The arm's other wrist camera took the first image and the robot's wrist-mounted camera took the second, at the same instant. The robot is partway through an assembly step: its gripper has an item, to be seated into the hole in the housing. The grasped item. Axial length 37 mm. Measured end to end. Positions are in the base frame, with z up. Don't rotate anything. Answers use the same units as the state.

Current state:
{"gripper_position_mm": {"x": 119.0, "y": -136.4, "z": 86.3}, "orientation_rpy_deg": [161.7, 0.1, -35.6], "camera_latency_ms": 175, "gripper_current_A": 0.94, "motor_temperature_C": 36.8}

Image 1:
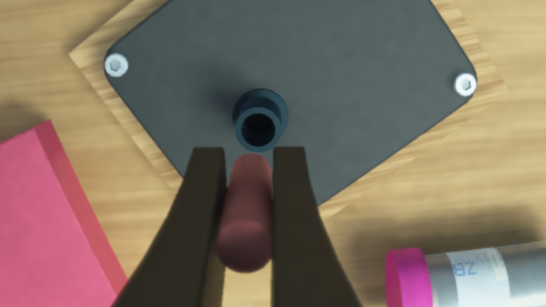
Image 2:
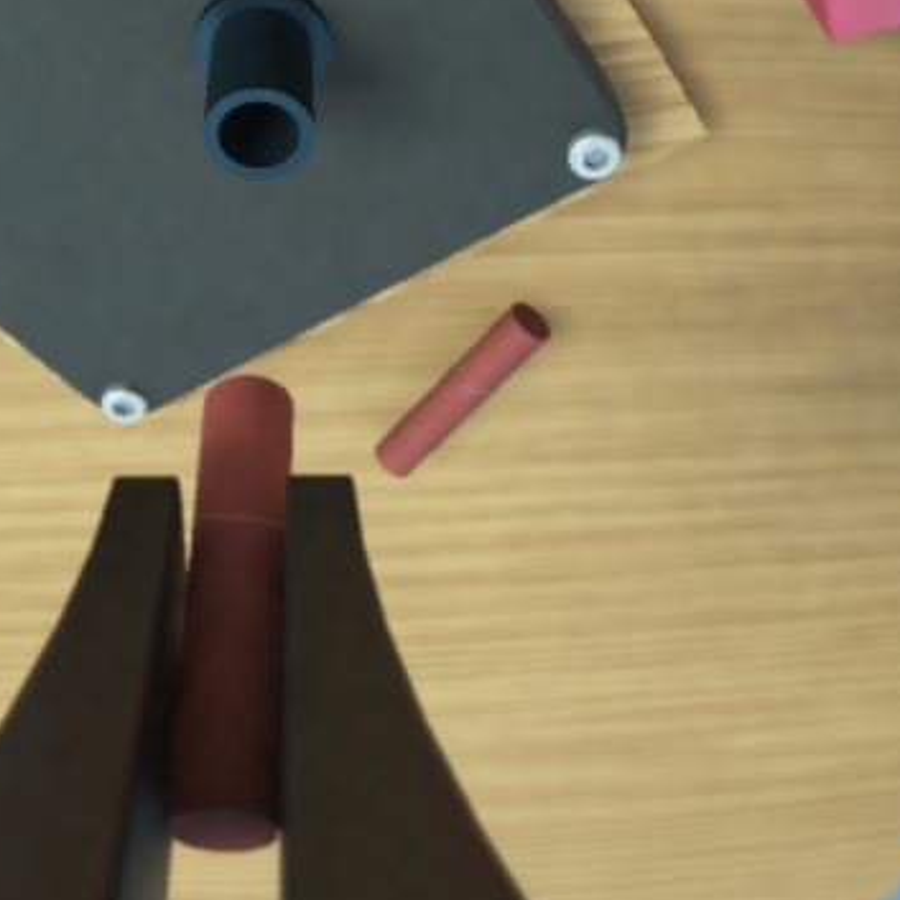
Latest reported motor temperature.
36.8 C
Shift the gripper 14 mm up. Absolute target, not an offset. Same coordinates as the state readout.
{"x": 119.0, "y": -136.4, "z": 100.3}
